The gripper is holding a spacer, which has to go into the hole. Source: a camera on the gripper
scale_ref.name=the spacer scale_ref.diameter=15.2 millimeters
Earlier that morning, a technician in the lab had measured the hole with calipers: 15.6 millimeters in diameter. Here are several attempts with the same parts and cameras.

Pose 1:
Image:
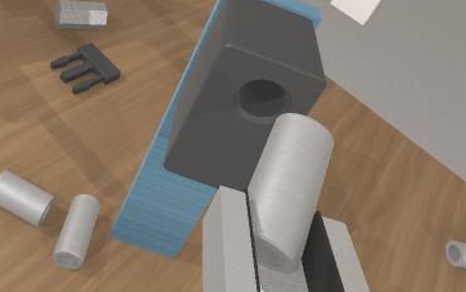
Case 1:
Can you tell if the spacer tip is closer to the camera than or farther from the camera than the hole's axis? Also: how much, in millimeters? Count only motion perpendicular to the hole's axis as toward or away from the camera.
9.7 mm closer
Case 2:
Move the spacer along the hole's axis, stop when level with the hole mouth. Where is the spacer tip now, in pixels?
(296, 76)
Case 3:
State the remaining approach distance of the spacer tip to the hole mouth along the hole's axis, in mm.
22.2 mm

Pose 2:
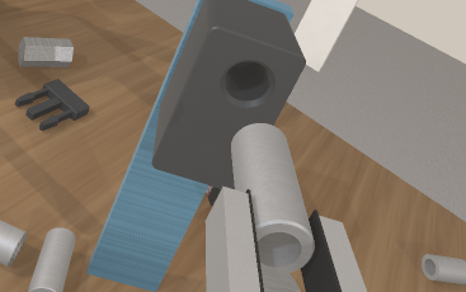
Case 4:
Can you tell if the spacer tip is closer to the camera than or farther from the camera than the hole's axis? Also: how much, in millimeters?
0.0 mm
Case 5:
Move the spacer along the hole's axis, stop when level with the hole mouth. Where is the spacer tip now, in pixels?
(247, 84)
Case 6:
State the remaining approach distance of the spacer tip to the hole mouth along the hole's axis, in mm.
29.6 mm

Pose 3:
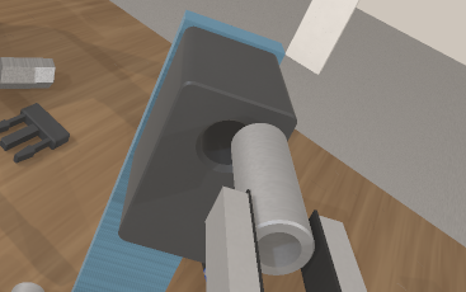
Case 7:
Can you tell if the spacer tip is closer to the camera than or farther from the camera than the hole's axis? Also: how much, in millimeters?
2.9 mm closer
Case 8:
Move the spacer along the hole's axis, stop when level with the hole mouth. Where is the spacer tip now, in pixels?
(257, 135)
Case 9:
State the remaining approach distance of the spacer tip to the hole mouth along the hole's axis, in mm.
4.6 mm

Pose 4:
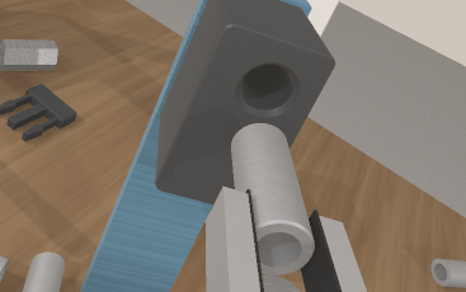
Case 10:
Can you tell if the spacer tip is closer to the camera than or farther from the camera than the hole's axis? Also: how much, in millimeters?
8.5 mm farther
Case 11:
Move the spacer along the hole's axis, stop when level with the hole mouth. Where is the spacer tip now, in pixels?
(252, 119)
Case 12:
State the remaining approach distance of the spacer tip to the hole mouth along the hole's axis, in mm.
11.1 mm
